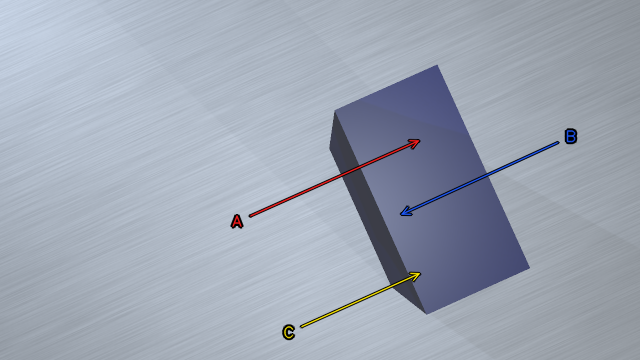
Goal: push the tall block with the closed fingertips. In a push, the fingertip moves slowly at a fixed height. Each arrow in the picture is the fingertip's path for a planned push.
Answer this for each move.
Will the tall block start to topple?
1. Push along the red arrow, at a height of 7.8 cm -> Yes
